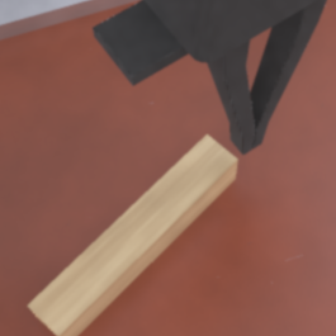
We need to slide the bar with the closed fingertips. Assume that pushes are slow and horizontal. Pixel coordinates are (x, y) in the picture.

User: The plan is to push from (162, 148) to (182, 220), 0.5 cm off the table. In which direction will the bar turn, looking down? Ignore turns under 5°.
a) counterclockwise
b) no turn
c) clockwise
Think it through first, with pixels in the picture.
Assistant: In the picture, it goes mostly down.
The center of mass is at (139, 237). Projected to the push's height, it's at (140, 241).
The push's line passes right of the center of mass.
Pushing down, right of the center of mass, turns it clockwise.
Answer: c
